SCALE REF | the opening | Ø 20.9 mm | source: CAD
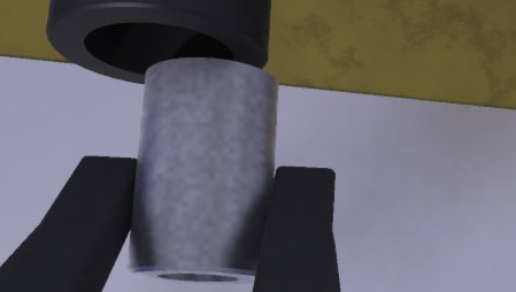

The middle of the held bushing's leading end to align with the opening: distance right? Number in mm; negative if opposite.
-7.9

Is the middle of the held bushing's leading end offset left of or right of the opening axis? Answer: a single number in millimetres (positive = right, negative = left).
7.9

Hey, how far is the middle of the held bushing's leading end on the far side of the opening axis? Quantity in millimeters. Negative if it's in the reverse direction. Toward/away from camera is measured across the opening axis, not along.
5.7

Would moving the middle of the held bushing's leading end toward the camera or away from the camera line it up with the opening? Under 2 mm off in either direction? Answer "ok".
toward

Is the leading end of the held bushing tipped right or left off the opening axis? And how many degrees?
0°

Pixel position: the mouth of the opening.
[160, 52]

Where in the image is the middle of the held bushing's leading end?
[213, 82]

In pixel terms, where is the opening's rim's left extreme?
[84, 44]

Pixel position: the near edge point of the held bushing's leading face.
[217, 58]

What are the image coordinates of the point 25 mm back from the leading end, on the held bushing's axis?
[201, 245]

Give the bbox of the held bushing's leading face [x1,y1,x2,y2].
[145, 57, 278, 103]

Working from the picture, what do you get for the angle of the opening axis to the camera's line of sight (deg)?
69°

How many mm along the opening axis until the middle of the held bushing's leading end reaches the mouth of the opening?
1.6 mm

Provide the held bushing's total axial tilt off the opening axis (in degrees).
0°
